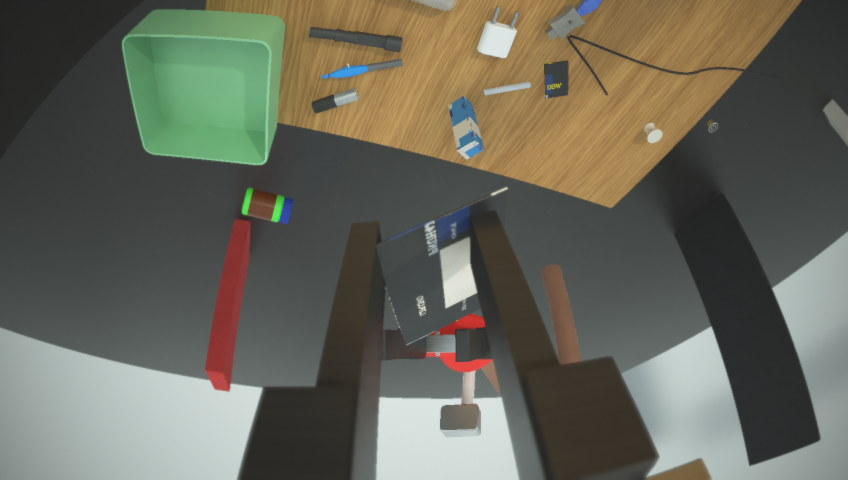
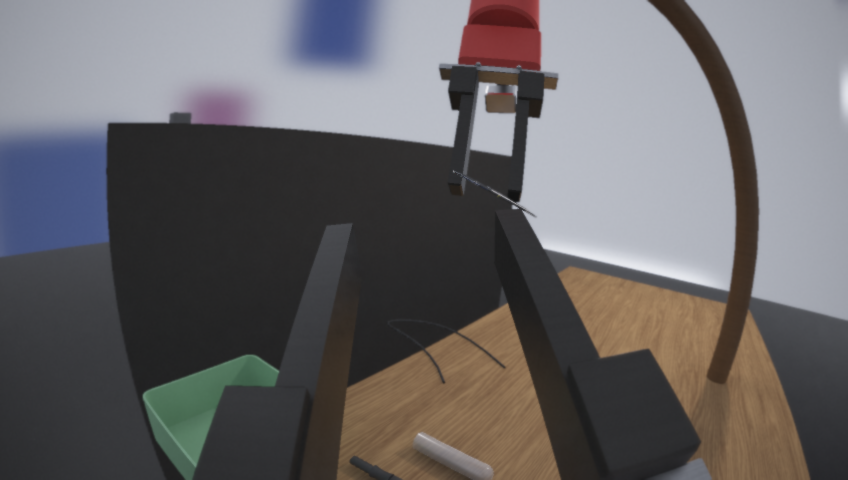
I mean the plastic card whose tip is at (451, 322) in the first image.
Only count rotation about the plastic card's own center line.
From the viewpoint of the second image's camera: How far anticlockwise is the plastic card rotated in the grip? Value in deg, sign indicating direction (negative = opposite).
-22

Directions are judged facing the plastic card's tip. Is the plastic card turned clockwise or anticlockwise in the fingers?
Clockwise

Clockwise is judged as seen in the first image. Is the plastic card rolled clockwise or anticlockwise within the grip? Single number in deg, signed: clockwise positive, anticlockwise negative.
-22
